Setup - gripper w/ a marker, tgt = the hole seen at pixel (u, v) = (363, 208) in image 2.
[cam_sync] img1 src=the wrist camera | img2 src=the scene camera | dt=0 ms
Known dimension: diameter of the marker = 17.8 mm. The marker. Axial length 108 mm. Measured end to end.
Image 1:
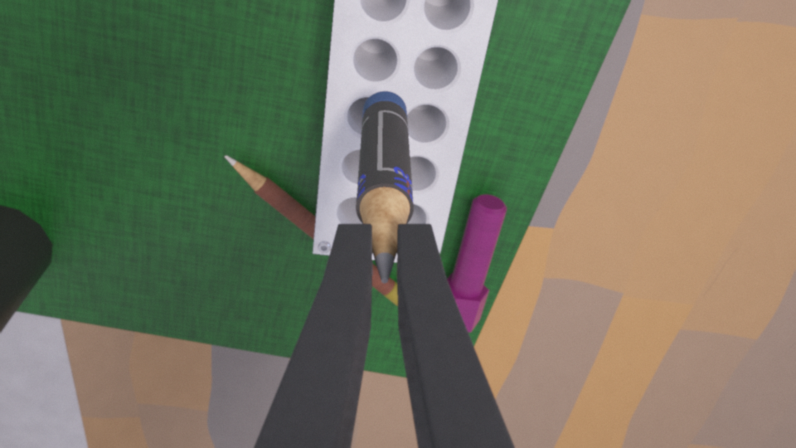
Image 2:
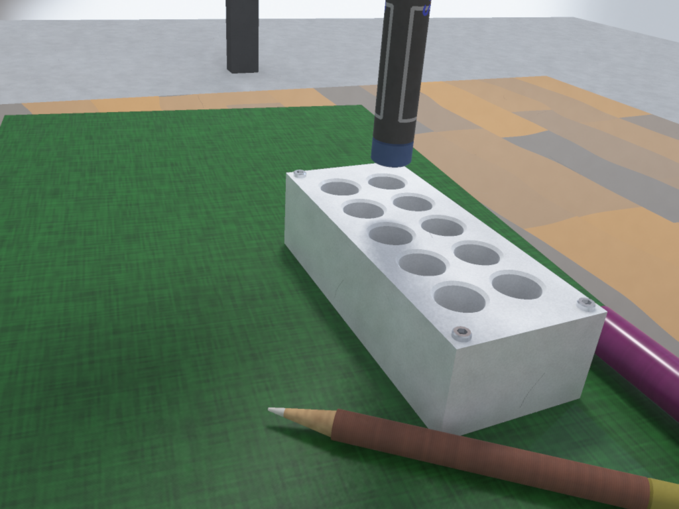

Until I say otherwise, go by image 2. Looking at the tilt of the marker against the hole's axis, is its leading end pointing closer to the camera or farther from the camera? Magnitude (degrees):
0°

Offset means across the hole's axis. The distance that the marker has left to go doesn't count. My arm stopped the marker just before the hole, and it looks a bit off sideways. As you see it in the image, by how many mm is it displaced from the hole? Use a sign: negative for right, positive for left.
-10.0 mm

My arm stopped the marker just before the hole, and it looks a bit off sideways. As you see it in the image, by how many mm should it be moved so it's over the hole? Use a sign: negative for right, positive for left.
+10.0 mm

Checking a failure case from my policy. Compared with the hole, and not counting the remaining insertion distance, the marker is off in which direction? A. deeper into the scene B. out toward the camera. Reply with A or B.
B

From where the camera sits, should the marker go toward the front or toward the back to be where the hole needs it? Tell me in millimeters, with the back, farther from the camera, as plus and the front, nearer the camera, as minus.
+6.2 mm
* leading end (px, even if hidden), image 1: (384, 110)
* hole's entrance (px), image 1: (375, 61)
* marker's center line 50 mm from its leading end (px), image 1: (384, 171)
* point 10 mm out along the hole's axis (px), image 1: (374, 69)
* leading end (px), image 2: (390, 160)
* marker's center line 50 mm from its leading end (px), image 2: (403, 42)
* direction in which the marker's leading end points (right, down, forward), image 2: [-0.06, 0.87, 0.48]
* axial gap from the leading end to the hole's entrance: 2.67 cm
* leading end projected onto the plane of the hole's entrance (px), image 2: (384, 216)
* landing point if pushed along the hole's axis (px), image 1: (384, 85)

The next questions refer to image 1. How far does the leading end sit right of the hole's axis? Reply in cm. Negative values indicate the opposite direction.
0.45

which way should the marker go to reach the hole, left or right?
left
